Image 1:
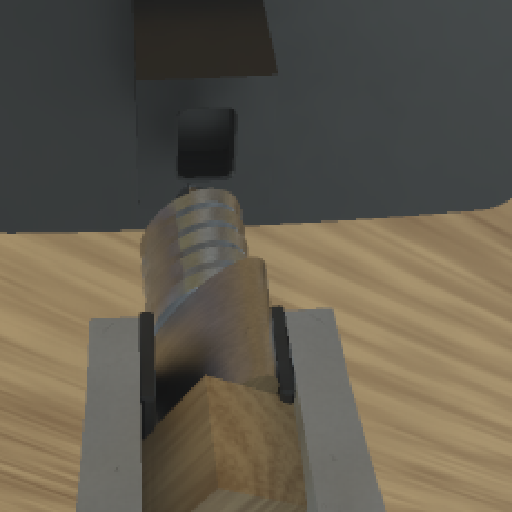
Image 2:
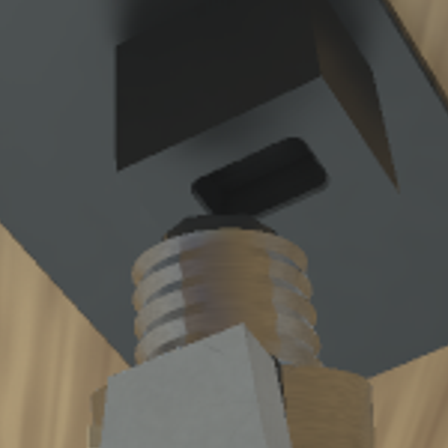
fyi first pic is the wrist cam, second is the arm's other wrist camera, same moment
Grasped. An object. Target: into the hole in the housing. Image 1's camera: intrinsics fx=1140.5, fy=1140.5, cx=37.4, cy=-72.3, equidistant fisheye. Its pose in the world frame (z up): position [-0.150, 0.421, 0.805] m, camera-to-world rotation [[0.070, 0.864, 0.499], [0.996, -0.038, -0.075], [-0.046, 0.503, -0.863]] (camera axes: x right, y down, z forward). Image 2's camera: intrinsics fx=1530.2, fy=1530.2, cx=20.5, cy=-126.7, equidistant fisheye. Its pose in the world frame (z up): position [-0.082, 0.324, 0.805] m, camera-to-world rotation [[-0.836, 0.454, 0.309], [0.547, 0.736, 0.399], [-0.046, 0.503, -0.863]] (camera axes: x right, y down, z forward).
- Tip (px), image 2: [216, 227]
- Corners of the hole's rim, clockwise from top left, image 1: [177, 111], [235, 109], [232, 177], [177, 180]
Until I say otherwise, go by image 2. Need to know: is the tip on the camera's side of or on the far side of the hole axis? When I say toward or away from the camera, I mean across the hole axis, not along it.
Camera's side
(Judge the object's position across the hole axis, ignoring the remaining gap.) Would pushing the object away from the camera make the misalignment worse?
No
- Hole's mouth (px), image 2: [260, 185]
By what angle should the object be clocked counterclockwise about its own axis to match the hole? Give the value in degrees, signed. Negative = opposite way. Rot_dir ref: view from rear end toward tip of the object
30
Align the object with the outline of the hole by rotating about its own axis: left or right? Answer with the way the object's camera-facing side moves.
Left
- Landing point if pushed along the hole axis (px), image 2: [212, 181]
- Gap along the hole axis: 8 mm
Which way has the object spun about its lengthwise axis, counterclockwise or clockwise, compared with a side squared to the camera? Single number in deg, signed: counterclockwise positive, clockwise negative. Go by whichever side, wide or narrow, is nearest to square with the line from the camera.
-6
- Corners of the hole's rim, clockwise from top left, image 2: [189, 185], [297, 135], [330, 184], [225, 231]
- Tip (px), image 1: [186, 202]
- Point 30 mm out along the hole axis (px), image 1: [221, 293]
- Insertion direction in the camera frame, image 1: [0.05, -0.50, 0.86]
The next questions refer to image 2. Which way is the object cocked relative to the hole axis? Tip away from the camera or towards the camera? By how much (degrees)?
2° towards
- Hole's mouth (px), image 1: [206, 145]
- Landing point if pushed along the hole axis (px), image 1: [183, 167]
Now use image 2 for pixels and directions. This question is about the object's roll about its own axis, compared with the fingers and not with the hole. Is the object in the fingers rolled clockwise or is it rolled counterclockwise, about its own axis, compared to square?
Clockwise
